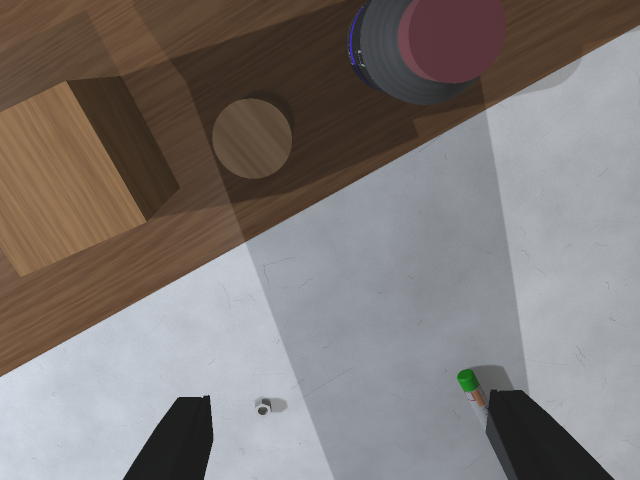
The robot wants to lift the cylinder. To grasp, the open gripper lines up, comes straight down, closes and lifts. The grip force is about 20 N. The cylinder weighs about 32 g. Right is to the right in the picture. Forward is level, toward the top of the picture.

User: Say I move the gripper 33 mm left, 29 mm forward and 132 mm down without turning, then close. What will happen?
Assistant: It slips out as the fingers close.

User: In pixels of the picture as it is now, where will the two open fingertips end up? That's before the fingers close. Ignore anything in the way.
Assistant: (184, 182) and (331, 181)

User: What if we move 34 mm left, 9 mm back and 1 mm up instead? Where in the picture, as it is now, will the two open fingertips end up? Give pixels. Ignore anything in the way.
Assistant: (79, 453) and (353, 446)

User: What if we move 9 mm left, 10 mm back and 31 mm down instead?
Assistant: (203, 379) and (423, 375)

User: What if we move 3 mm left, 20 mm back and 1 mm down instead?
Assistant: (206, 479) and (467, 473)

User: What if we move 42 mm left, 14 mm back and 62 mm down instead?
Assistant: (128, 339) and (315, 336)

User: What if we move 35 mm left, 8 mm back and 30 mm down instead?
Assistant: (115, 375) and (340, 371)

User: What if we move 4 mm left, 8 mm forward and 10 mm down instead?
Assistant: (200, 367) and (461, 362)
